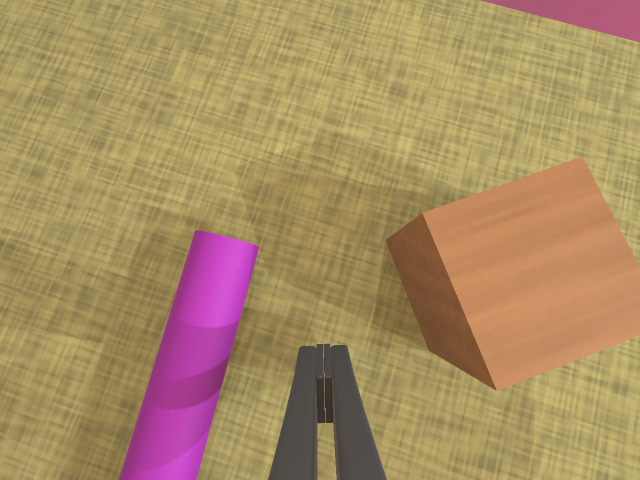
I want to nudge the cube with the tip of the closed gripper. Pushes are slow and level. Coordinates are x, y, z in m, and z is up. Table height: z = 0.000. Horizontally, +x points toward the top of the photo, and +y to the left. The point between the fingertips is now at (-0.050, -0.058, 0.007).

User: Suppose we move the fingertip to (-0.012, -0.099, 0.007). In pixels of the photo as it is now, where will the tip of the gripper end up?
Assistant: (423, 266)

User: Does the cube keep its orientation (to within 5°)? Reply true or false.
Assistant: false
